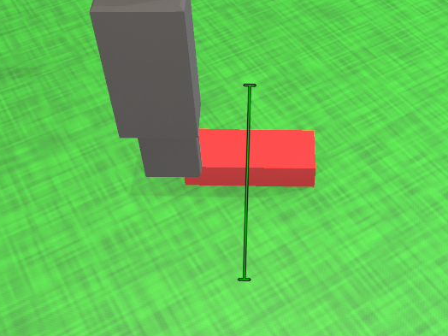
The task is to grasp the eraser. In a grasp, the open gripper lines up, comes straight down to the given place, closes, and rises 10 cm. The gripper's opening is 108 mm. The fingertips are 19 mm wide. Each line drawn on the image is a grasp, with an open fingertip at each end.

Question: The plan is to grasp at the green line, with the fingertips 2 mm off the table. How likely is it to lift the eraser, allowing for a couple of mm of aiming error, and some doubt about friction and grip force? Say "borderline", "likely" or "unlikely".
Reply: likely
